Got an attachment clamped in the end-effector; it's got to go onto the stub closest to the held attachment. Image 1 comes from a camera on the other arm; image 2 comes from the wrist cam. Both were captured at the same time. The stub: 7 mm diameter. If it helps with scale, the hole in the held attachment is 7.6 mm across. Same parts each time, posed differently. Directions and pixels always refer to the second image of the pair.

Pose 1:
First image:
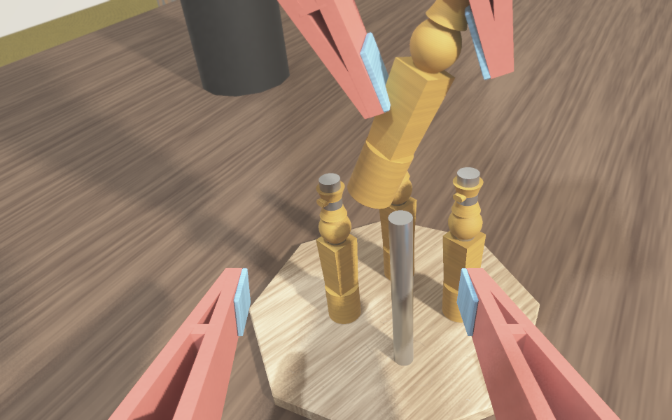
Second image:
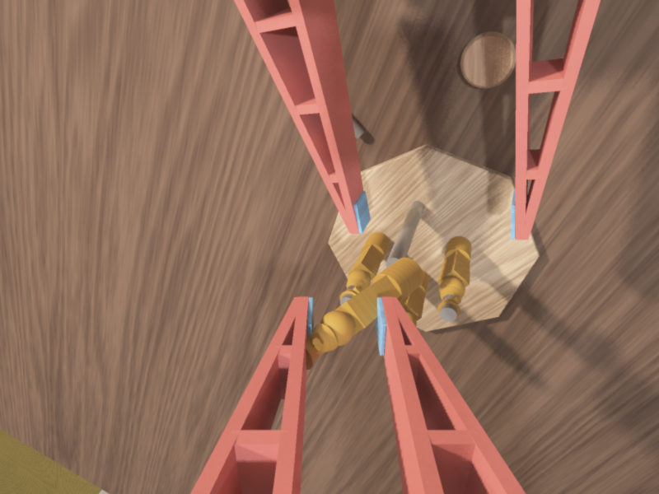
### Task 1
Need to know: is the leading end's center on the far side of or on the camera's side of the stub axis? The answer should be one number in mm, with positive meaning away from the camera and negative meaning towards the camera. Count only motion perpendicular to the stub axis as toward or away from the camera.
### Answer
-6.3
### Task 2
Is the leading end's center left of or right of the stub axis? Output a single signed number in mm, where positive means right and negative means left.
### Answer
6.5
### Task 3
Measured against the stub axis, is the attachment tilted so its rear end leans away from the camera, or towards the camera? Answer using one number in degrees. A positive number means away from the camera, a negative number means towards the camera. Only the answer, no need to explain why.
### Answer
7
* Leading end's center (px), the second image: (409, 272)
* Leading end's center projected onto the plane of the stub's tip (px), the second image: (414, 258)

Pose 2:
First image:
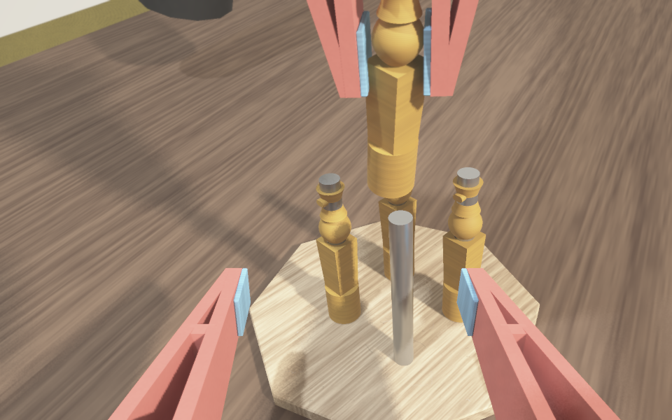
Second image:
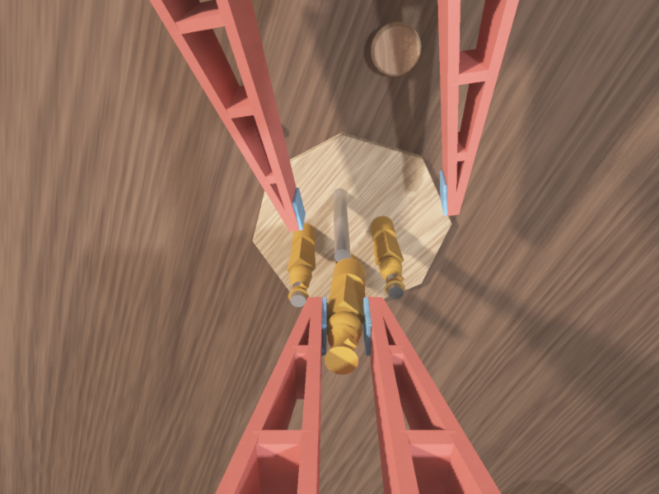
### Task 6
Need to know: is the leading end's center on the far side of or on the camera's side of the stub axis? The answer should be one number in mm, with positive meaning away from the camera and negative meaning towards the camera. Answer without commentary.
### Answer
0.2
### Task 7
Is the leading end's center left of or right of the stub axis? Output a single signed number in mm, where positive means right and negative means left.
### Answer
2.5
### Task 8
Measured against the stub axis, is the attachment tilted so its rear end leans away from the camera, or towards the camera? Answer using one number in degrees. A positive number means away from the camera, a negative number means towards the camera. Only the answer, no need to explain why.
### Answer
-10
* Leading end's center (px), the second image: (349, 272)
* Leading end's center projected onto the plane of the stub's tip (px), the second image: (348, 256)
